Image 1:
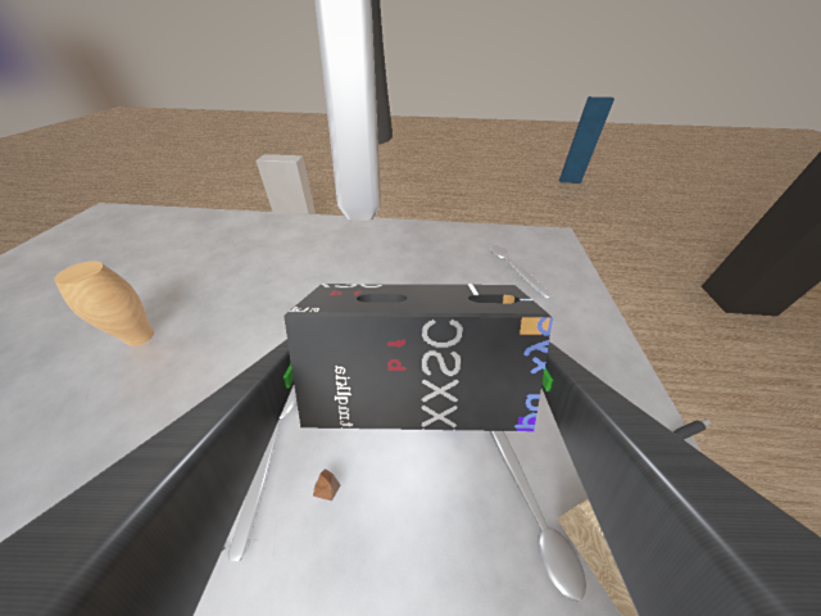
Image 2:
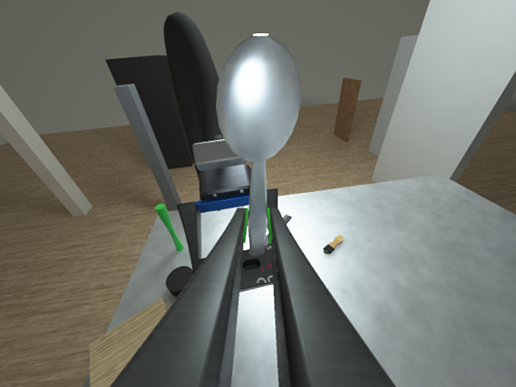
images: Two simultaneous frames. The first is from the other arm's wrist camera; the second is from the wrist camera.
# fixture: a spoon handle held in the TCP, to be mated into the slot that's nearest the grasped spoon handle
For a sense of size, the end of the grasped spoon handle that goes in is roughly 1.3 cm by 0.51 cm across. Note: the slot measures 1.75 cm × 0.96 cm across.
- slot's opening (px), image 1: x=382, y=298
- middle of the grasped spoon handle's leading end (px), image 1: x=360, y=218
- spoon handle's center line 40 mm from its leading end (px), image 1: x=347, y=50
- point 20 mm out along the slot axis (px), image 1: x=380, y=238
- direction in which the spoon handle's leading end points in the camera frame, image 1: [0.01, 0.89, 0.46]
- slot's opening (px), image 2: x=251, y=264
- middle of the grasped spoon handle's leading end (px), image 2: x=257, y=253
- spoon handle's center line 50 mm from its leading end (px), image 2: x=257, y=225
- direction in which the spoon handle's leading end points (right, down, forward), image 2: [-0.01, 0.62, 0.79]
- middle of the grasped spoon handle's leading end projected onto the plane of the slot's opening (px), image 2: x=256, y=259
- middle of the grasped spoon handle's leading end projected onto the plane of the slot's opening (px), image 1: x=365, y=301
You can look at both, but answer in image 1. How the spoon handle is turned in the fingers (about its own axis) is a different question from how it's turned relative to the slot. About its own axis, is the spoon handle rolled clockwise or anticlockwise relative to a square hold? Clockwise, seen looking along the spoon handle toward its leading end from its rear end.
anticlockwise
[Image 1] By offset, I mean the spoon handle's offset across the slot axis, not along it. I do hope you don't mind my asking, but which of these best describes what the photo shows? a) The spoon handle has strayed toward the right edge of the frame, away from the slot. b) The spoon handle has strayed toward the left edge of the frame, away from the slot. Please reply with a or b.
b
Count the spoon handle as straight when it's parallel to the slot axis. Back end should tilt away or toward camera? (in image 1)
away
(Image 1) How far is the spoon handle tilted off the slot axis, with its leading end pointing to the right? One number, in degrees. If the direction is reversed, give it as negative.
1
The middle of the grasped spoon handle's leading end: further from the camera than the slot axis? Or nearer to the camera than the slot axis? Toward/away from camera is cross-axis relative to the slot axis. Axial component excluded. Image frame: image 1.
nearer
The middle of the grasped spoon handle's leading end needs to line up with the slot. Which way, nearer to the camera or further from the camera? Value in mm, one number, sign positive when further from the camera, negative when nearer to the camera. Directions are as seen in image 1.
2.5
